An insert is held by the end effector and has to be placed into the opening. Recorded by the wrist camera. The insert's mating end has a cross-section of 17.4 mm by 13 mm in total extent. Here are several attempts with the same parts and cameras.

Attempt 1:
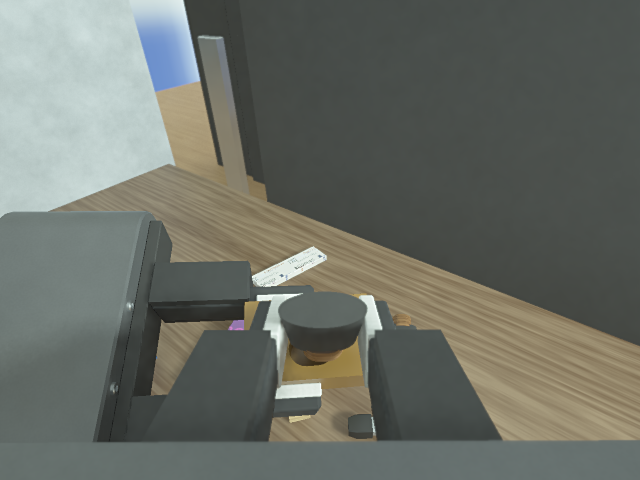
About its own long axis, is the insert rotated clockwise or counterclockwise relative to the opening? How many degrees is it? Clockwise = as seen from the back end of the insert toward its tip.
3° clockwise

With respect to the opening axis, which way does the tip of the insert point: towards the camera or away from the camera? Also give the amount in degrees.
0°
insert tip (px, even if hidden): (322, 346)

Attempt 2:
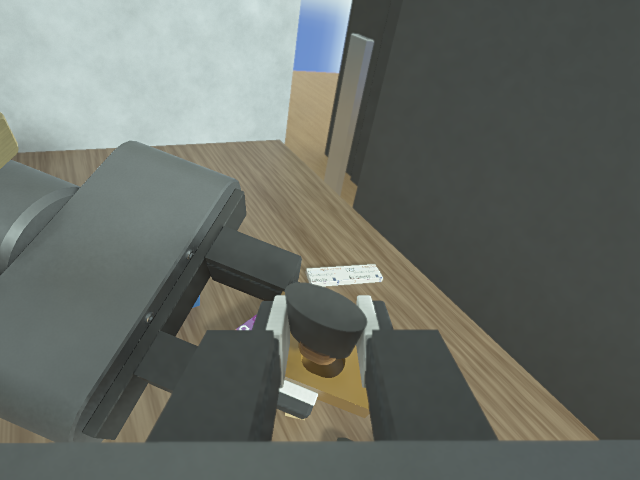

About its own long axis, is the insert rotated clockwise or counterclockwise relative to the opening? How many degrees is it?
5° clockwise

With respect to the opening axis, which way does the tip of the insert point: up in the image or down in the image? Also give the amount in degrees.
1° down
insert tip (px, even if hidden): (318, 347)

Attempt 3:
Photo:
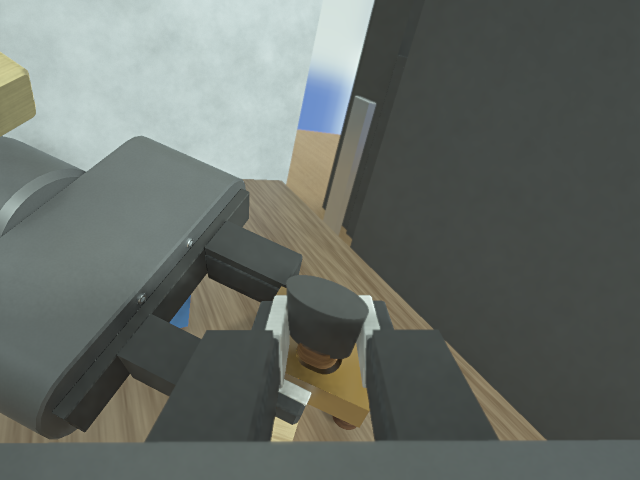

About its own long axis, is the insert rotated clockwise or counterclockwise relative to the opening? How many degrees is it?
0°

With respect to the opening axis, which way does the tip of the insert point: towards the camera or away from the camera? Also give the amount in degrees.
0°
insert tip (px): (317, 352)

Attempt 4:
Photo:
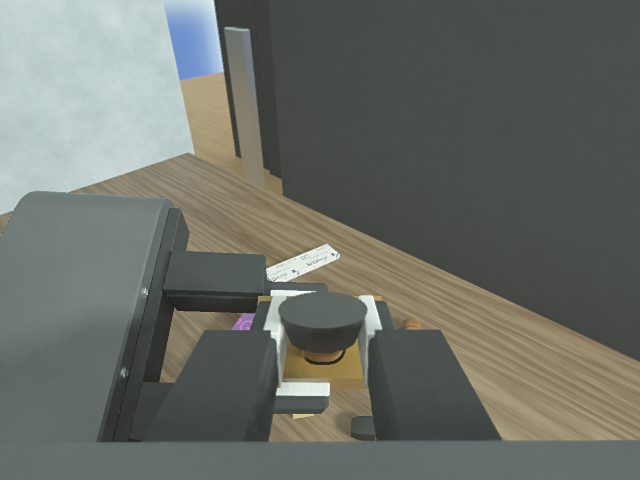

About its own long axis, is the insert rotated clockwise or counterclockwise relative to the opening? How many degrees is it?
0°

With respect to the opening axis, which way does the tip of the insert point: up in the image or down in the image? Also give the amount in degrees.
0°
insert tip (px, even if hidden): (322, 346)

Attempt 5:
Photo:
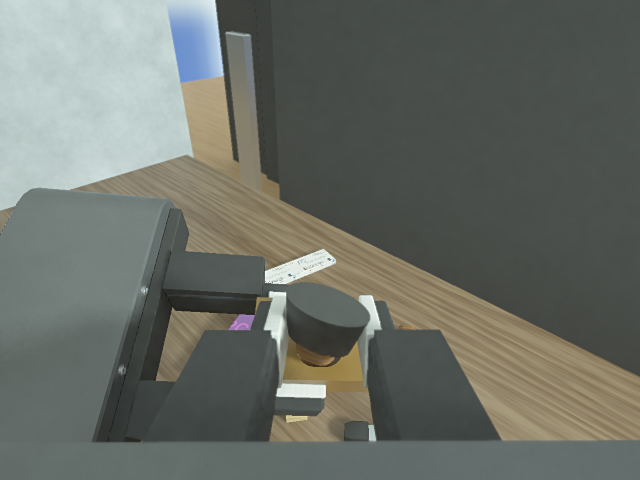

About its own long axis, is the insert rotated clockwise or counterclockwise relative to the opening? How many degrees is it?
19° clockwise

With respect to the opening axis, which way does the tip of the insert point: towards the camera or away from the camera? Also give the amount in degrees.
3° towards
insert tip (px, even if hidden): (316, 348)

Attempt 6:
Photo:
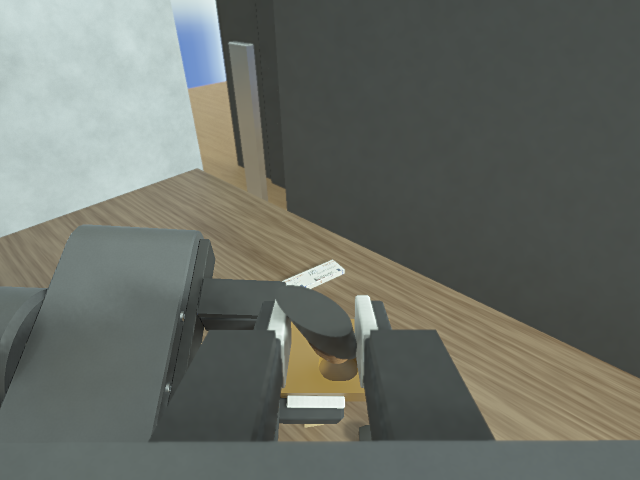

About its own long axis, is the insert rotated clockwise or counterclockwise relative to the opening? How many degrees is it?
32° clockwise

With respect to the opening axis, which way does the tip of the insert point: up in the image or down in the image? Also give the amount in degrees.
1° up
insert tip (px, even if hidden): (332, 346)

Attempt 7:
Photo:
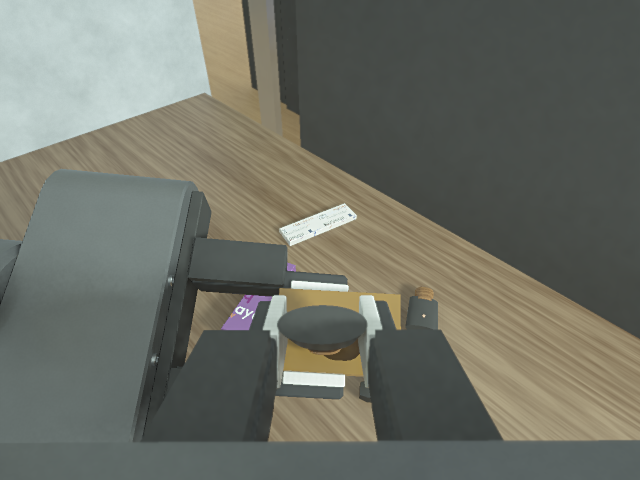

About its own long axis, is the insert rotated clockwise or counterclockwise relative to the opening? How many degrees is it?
3° counterclockwise

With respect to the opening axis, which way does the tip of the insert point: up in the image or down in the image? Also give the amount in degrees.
1° up
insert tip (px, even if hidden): (324, 339)

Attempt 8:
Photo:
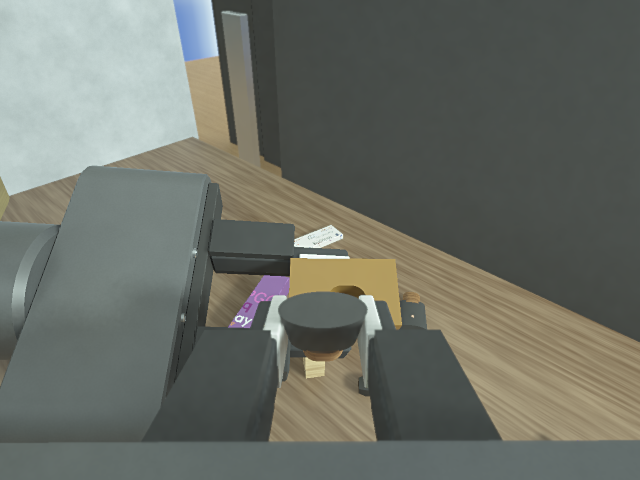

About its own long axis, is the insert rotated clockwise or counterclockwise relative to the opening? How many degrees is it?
0°

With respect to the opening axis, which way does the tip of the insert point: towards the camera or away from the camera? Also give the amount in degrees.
1° towards
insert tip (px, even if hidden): (322, 346)
